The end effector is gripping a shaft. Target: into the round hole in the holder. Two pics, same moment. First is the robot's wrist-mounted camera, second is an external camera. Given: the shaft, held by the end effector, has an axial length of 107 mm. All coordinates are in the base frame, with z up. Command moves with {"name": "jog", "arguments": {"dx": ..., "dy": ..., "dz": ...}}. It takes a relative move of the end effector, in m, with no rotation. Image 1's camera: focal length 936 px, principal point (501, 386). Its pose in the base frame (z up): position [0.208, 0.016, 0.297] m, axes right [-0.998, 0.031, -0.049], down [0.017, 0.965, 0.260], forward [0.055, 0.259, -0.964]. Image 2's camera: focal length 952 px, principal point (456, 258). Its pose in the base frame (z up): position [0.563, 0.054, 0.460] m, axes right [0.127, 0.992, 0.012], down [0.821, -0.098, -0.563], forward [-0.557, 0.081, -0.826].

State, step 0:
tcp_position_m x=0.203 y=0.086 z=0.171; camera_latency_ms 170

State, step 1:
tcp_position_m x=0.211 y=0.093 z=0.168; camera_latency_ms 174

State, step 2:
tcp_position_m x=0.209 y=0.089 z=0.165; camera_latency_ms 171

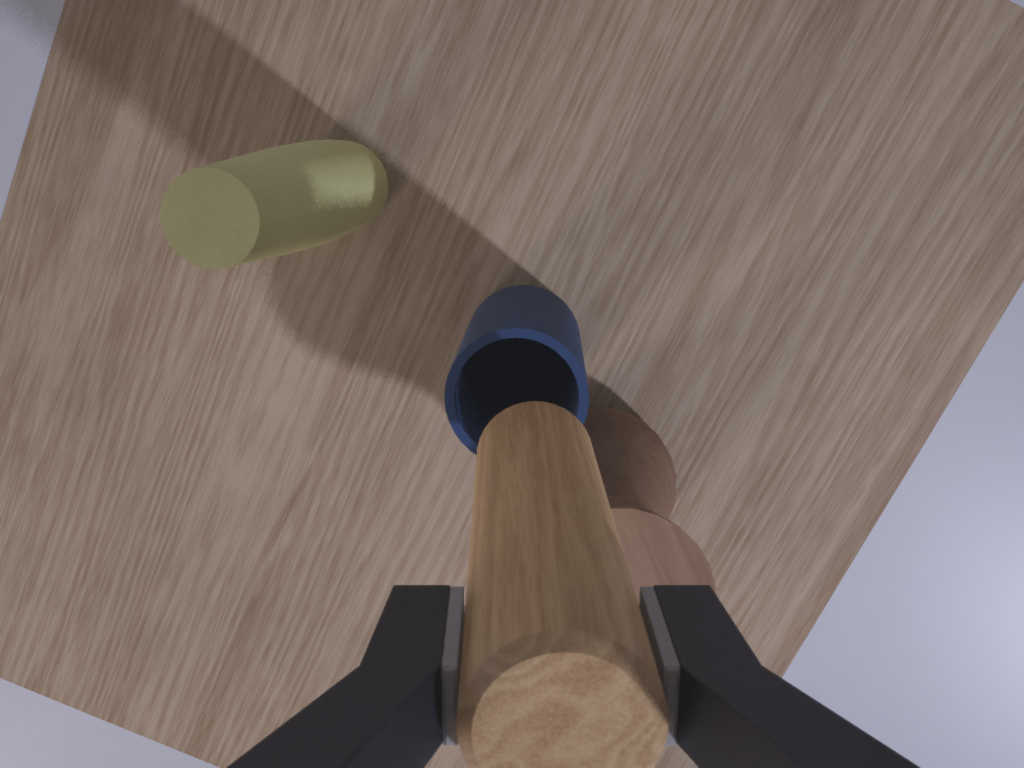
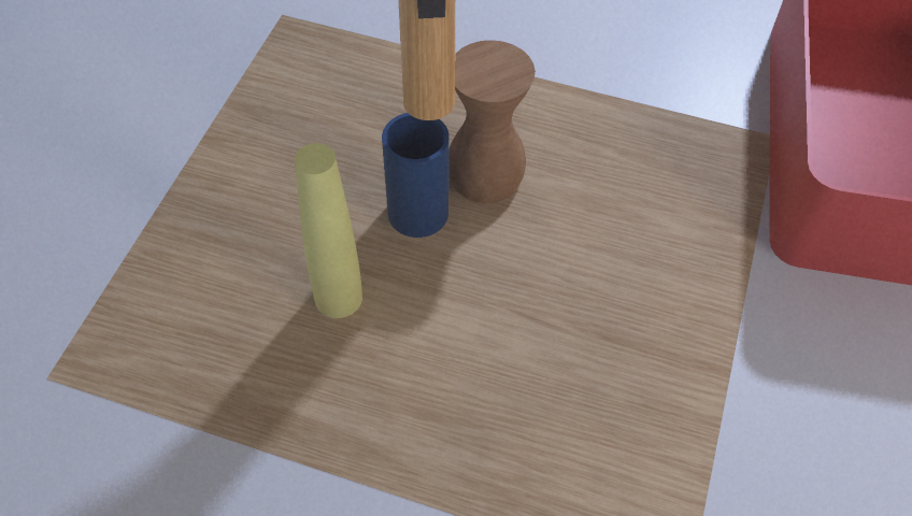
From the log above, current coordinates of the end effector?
x=0.209 y=0.089 z=0.165
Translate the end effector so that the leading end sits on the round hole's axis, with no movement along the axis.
{"name": "jog", "arguments": {"dx": 0.005, "dy": -0.008, "dz": 0.000}}
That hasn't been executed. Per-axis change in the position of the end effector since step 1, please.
x=-0.002 y=-0.004 z=-0.003
